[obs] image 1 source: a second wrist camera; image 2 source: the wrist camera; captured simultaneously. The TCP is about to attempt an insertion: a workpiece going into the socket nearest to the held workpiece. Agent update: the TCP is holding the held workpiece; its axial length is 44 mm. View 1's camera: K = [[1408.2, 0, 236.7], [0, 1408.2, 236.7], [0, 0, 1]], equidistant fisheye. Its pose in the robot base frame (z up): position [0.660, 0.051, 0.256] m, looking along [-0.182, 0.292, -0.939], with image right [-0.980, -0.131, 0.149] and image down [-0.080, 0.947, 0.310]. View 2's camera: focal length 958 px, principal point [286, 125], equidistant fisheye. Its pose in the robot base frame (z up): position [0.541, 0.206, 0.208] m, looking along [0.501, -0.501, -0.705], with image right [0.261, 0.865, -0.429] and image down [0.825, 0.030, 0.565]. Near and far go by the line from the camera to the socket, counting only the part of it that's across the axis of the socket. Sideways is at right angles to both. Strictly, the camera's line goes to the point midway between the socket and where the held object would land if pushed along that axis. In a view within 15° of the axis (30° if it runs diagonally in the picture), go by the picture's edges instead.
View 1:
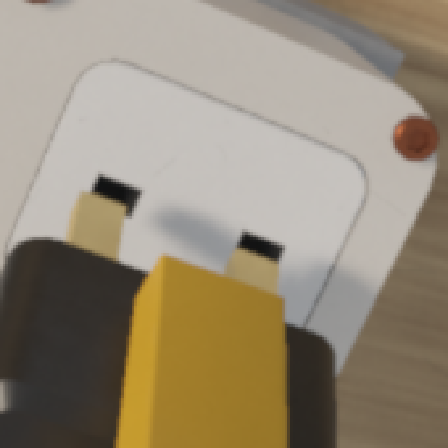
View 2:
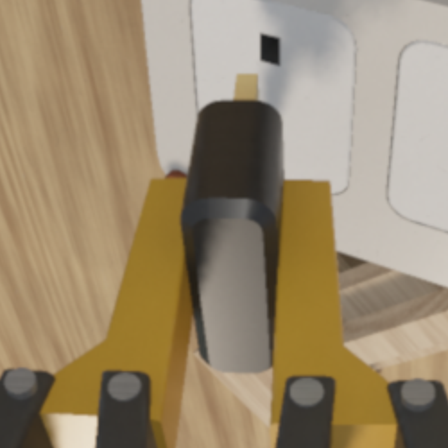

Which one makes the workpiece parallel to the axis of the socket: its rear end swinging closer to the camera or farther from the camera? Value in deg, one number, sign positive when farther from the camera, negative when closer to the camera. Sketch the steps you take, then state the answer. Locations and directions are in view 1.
Tip at [175, 235]
10 mm back along its center line: [170, 285]
If it were straight, that would be at [184, 260]
The difference has a component of 21.1 px farther from the camera
At about 7.42 px/mm, that's 21.1 / 7.42 = 2.8 mm
Its rear end leans asin(2.8 / 10) = 16° that way, so its tip points closer to the camera
=> -16

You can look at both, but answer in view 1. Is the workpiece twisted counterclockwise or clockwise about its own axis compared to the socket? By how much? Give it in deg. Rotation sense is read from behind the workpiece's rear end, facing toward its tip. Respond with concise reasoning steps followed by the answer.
Across its tip, its midline runs from [76, 198] to [272, 271]
Matched to the socket, that would run from [77, 197] to [271, 273]
So it's rolled about 1° counterclockwise
=> counterclockwise, 1°

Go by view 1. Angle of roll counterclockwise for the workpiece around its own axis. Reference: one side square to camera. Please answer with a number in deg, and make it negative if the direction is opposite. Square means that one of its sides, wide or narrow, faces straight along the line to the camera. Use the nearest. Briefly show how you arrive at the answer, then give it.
Across its tip, its midline runs from [76, 198] to [272, 271]
Square to the camera, that would run from [69, 224] to [282, 247]
So it's rolled about 18° clockwise
=> -18

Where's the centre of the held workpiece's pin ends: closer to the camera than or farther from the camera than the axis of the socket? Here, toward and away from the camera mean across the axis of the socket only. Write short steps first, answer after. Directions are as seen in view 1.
View 1: tip at [175, 235], socket at [187, 224]
View 2: tip at [250, 130], socket at [270, 95]
Let g be the gap along the axis, d the offset away from view 1's camera, and s the offset to the right in view 1
s ≈ -2.0 mm
In view 1 it looks 0.9 mm out along the axis: 0.32 g + 0.95 d + 0.02 s = 0.9
In view 2 it looks 7.9 mm out along the axis: 0.7 g - 0.69 d - 0.2 s = 7.9
Solving: g = 8.8 mm, d = -2.0 mm
=> closer

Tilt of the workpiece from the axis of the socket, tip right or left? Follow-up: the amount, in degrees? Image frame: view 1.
right, 16°

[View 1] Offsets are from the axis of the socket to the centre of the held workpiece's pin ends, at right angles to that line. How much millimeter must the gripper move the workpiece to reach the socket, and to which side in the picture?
2.0 mm to the right

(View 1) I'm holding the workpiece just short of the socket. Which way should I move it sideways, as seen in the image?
Right.
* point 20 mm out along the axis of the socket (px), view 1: [206, 272]
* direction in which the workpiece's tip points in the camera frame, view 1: [0.03, -0.63, 0.77]
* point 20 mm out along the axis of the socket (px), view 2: [223, 153]
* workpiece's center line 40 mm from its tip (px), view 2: [235, 285]
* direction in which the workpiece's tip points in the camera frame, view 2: [0.03, -0.63, 0.77]
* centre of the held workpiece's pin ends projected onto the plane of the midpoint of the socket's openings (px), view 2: [270, 106]
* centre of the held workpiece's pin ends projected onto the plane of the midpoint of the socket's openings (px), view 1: [169, 216]
